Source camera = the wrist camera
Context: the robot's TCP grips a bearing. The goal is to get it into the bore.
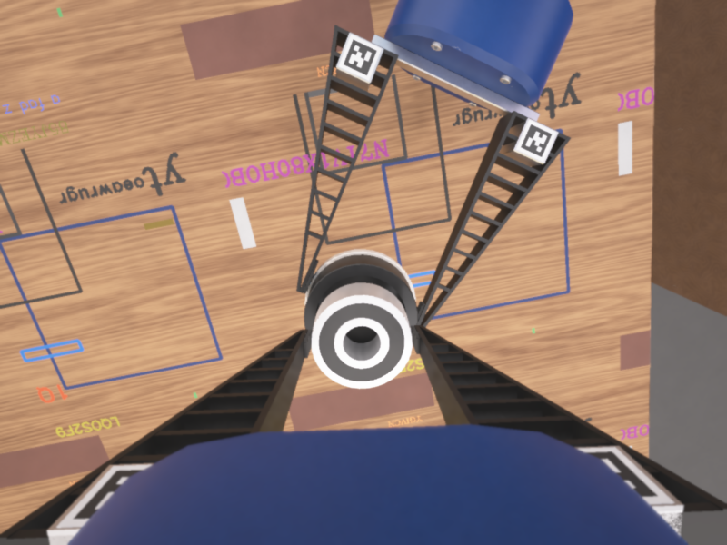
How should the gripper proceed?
It's lined up and straight, so guide it straight in.
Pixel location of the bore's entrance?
(361, 319)
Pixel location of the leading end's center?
(361, 327)
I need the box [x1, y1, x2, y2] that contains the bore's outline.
[315, 275, 406, 360]
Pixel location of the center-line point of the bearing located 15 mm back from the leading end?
(361, 341)
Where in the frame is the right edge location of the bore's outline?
(406, 317)
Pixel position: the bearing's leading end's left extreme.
(314, 328)
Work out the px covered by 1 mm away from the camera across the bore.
1.9
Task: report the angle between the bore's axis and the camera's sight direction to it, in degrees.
23 degrees
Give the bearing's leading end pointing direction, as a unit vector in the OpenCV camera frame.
[-0.02, -0.28, 0.96]
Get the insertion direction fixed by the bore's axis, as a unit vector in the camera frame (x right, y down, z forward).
[-0.02, -0.28, 0.96]
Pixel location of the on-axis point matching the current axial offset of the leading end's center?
(361, 327)
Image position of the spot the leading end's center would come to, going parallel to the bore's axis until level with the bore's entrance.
(361, 319)
